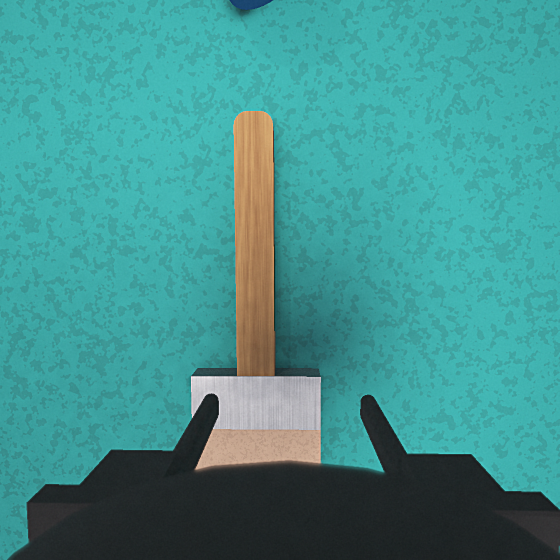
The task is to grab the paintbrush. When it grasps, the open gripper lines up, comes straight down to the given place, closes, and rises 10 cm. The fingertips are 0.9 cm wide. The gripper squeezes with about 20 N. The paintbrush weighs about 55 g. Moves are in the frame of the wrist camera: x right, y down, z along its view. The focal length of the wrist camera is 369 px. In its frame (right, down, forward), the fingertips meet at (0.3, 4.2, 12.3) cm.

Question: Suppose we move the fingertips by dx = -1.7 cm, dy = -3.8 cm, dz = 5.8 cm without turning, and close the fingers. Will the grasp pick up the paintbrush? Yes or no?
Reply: Yes

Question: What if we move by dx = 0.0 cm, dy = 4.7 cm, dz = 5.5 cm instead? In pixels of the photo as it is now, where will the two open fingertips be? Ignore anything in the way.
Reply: (237, 465) and (335, 466)

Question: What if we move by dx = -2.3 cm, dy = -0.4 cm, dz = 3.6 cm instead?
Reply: (179, 368) and (288, 368)

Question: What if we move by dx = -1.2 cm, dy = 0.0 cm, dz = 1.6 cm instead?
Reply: (194, 392) and (319, 393)

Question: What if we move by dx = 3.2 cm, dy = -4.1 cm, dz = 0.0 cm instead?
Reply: (315, 284) and (457, 285)

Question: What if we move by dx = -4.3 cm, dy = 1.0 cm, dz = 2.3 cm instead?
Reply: (120, 411) and (238, 412)

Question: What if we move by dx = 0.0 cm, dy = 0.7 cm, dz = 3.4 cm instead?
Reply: (232, 395) and (342, 396)

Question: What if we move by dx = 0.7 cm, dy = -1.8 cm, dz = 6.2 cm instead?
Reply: (253, 329) and (347, 329)

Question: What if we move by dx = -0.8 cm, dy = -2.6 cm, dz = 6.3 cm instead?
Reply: (224, 312) and (317, 312)
